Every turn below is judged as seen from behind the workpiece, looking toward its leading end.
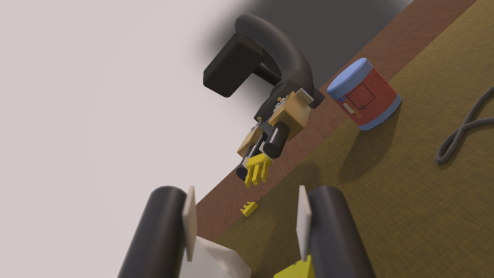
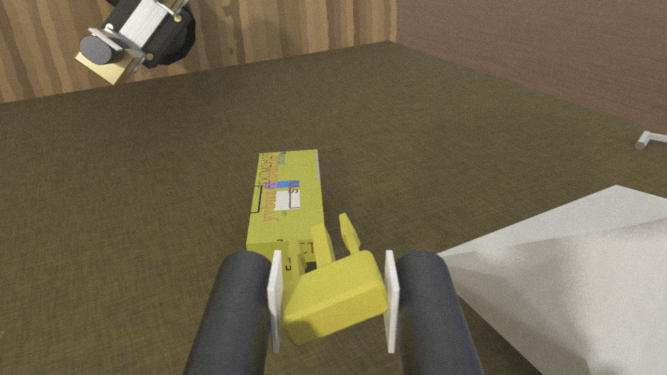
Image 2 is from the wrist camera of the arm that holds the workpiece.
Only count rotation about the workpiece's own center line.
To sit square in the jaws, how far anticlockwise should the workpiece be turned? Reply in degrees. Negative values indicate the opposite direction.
-22
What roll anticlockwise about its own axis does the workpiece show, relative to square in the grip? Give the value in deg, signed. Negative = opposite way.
22
